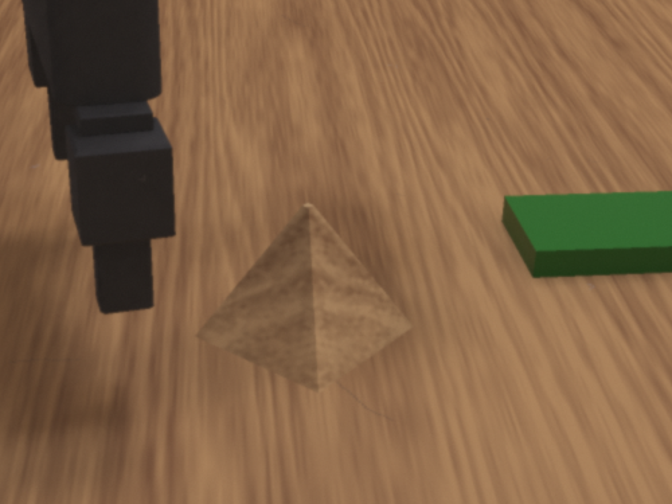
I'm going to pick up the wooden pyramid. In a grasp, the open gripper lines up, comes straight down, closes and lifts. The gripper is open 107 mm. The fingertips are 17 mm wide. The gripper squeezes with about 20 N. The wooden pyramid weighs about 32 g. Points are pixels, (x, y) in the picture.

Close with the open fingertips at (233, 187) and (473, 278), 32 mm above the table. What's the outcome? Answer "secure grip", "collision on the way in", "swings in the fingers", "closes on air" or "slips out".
closes on air
